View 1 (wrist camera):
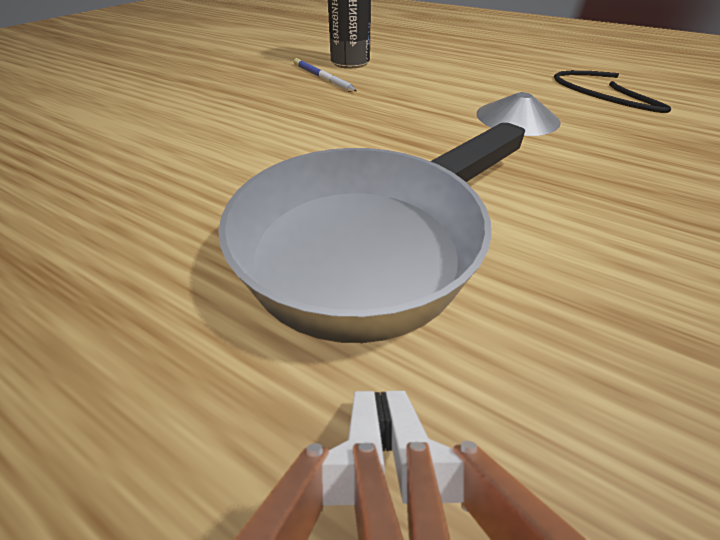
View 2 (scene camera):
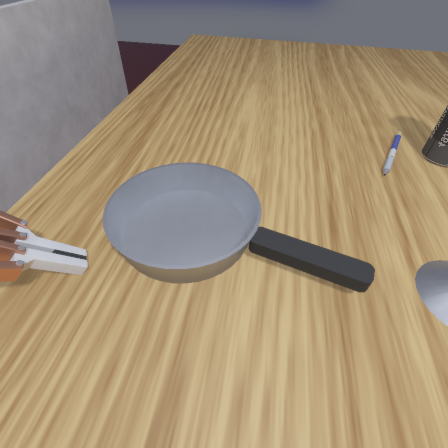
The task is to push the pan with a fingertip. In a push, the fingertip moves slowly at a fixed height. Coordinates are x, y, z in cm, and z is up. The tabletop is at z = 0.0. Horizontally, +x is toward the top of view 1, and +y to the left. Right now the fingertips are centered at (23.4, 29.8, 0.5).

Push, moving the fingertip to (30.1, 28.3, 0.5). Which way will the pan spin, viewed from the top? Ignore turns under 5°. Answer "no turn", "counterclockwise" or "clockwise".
counterclockwise
